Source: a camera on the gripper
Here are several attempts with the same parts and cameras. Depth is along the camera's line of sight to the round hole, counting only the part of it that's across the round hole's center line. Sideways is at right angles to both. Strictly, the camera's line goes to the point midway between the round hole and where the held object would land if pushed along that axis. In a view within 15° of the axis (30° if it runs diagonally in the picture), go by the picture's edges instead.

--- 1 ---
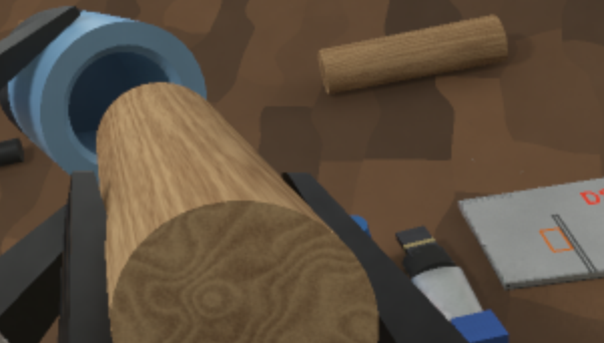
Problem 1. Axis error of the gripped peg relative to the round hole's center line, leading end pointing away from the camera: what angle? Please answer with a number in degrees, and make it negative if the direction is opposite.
16.0

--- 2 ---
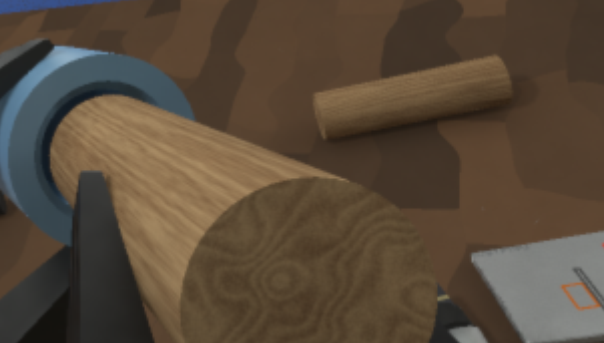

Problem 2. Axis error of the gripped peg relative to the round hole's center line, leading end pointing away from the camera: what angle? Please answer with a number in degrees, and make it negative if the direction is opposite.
7.2

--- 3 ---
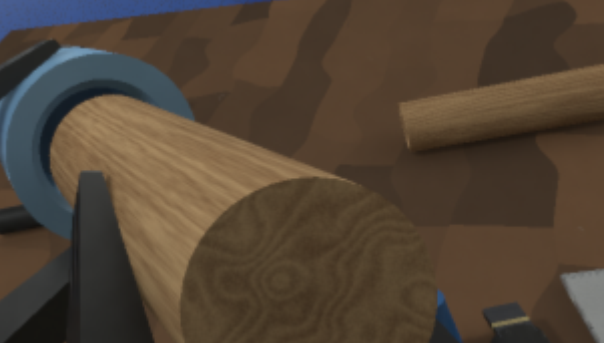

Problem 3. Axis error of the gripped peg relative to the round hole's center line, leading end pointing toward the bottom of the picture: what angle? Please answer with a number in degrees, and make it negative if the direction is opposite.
0.0

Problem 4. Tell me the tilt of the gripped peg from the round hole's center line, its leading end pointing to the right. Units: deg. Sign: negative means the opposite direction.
0.0

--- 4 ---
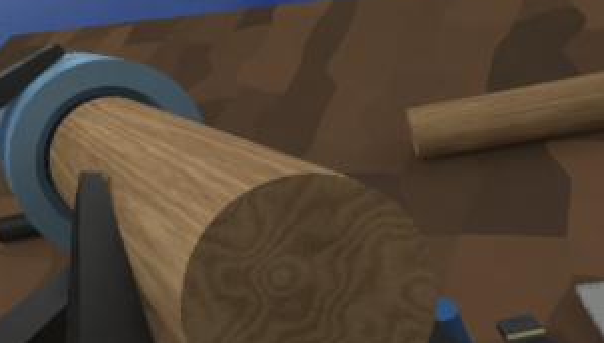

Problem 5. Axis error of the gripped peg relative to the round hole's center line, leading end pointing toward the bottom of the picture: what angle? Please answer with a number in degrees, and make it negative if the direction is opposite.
0.2

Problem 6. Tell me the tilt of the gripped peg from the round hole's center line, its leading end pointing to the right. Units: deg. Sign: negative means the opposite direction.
0.0

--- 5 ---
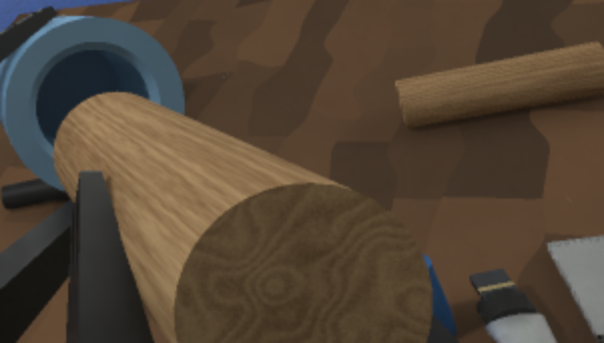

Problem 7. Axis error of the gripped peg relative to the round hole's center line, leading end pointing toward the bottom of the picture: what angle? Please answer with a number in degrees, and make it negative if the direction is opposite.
0.0

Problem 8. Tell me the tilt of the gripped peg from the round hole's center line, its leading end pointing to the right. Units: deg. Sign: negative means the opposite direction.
0.0

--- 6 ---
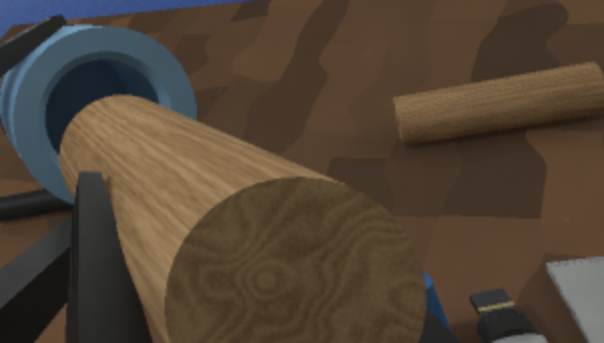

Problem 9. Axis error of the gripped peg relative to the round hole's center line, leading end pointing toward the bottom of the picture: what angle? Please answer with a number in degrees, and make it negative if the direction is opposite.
0.0

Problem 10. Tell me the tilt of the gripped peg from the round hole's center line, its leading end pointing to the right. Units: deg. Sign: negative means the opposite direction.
2.3
